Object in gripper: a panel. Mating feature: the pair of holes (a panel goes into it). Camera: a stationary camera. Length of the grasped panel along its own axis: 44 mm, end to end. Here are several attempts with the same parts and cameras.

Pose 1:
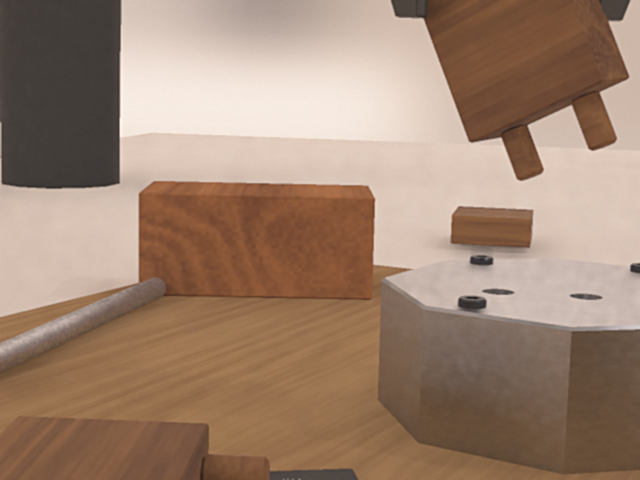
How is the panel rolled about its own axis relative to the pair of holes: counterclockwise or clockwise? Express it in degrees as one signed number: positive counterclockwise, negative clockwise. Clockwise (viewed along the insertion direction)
-31

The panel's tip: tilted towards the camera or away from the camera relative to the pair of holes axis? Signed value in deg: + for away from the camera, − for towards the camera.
-9

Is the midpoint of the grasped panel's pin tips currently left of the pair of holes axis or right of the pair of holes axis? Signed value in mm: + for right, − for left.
3.5

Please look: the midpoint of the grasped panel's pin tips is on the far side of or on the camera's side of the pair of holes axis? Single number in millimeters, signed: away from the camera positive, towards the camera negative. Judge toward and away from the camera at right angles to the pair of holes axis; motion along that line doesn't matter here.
1.8

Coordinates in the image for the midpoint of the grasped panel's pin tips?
(566,162)

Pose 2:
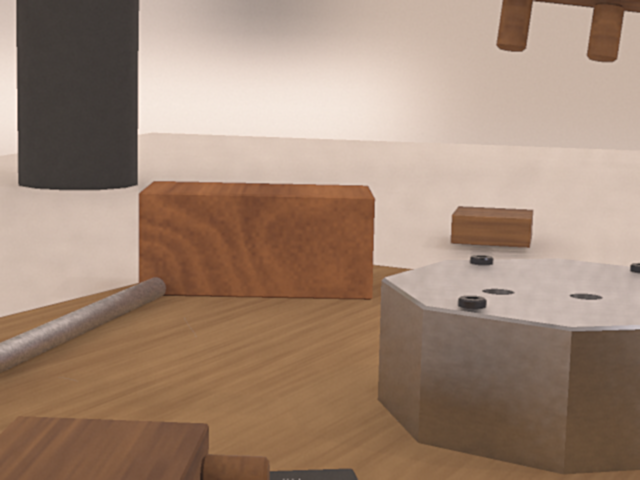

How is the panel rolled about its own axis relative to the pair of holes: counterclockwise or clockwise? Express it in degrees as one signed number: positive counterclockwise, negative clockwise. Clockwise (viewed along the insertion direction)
0

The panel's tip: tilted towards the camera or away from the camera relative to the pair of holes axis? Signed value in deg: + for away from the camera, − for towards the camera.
-7

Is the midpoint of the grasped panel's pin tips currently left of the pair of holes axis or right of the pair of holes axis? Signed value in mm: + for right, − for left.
0.2

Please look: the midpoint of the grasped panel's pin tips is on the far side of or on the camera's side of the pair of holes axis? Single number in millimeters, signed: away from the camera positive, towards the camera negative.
-2.4

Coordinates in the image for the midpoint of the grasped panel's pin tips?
(555,55)

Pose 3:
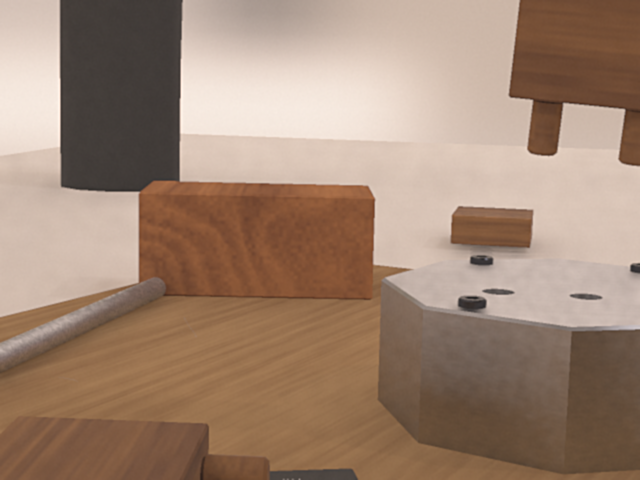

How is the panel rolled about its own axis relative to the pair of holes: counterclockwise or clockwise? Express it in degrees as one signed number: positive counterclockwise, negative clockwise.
-3

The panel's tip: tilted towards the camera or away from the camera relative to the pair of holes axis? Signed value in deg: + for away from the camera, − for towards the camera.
4

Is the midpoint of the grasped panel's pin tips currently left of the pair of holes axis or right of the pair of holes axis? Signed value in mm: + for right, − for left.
7.2

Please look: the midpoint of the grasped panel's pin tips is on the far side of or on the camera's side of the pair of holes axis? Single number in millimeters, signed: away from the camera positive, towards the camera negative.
-4.3

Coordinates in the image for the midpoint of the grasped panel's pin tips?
(587,159)
